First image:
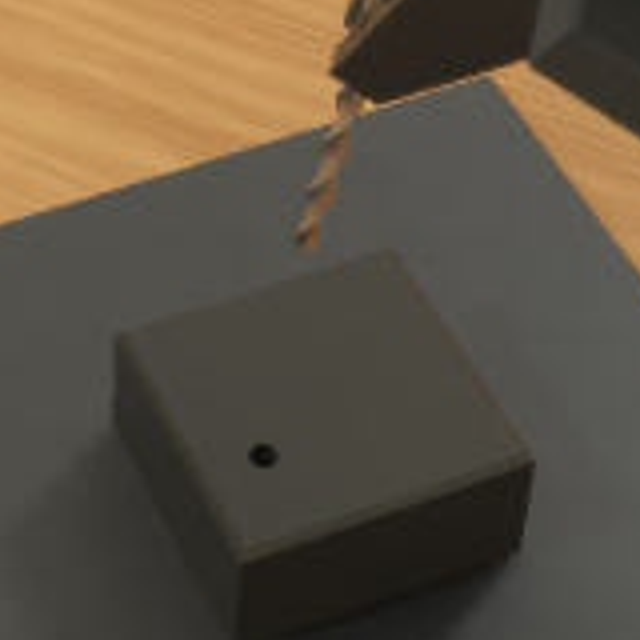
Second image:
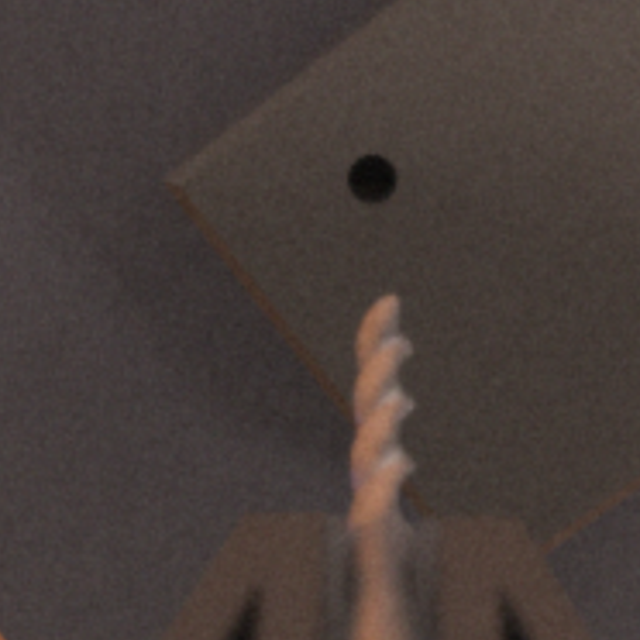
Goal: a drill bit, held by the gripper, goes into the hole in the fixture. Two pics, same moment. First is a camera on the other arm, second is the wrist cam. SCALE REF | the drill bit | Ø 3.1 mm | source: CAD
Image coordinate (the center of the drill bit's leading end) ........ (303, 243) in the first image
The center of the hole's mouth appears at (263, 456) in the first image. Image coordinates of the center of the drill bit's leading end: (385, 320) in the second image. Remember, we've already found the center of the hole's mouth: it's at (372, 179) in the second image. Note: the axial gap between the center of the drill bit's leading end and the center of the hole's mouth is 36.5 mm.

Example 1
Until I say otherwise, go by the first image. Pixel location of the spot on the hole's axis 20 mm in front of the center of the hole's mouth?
(271, 346)
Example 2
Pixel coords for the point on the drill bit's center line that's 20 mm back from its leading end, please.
(342, 121)
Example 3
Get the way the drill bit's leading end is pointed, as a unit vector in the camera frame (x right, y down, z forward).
[-0.11, 0.73, 0.67]
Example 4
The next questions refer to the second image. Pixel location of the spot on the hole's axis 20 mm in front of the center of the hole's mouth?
(367, 226)
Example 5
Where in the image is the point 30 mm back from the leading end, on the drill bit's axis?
(380, 559)
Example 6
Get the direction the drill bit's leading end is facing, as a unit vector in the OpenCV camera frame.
[0.02, -0.42, 0.91]
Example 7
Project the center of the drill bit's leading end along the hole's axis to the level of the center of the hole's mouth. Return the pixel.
(391, 214)
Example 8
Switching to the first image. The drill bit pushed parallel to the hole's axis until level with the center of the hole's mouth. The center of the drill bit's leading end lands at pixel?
(286, 451)
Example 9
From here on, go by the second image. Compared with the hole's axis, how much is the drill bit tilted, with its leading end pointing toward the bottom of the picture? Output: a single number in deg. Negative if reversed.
-9
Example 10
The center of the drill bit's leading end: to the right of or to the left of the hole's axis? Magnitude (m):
right, 0.0013 m
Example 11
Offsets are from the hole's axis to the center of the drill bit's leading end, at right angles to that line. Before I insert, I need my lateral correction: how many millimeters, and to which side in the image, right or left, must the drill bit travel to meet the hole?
1.3 mm, left
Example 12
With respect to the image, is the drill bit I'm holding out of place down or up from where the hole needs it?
down
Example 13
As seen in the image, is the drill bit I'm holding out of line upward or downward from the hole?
downward
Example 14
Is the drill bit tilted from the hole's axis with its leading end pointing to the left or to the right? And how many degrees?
0 degrees
